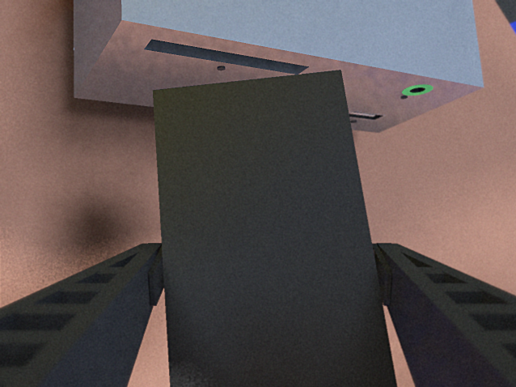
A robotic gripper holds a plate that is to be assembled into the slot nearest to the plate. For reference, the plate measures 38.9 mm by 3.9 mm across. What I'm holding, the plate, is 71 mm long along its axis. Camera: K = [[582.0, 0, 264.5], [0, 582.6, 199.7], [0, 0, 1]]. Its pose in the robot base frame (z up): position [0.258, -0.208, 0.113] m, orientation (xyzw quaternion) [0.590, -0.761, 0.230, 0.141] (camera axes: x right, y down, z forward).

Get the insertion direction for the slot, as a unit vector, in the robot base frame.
[0.97, -0.23, 0.00]
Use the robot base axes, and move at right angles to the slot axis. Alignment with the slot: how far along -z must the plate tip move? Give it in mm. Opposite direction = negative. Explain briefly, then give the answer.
Move right ≈ -3.3 mm, along [-0.21, -0.86, 0.47]
Move to the far side ≈ 13.6 mm, along [-0.11, -0.45, -0.88]
z: -3.3 × 0.47 + 13.6 × -0.88 = -13.5 mm
=> 13.5
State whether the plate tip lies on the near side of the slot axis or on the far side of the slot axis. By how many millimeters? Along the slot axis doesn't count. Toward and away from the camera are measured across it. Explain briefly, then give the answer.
Leading end at (247, 84), slot at (231, 58)
Gap along the axis ≈ 11.9 mm
Pushed straight in, it lands at (244, 31)
Its miss has a component of 26.8 px to the near side
Scale that way ≈ 1.97 px/mm
Offset = 26.8 / 1.97 = 13.6 mm
=> Near side, 13.6 mm
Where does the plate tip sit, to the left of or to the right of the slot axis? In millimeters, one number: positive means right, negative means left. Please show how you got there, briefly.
Leading end at (247, 84), slot at (231, 58)
Gap along the axis ≈ 11.9 mm
Pushed straight in, it lands at (244, 31)
Its miss has a component of 14.8 px right
Scale that way ≈ 4.48 px/mm
Offset = 14.8 / 4.48 = 3.3 mm
=> 3.3
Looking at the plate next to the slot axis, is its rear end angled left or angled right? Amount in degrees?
Right, 3°
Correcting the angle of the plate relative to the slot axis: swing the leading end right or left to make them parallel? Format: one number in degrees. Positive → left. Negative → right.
-3
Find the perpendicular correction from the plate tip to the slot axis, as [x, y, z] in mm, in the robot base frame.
[-0.8, -3.3, -13.6]
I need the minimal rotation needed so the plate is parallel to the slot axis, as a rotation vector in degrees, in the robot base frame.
[-2, -9, 1]
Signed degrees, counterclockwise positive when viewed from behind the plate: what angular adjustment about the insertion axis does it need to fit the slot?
-29
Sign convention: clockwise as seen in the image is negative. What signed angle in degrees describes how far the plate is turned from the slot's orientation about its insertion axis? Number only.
29
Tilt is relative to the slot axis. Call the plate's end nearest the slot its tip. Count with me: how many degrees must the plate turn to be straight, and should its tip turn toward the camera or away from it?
9 degrees, toward the camera.
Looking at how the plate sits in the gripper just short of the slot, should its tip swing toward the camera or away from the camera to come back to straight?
Its tip should swing 9° toward the camera.
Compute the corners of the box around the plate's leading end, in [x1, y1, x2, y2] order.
[152, 69, 341, 98]
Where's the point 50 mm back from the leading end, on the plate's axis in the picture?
(276, 326)
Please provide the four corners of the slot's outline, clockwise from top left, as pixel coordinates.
(151, 39), (309, 66), (297, 74), (143, 49)
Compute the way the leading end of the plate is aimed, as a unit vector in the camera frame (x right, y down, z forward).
[-0.11, -0.94, 0.32]
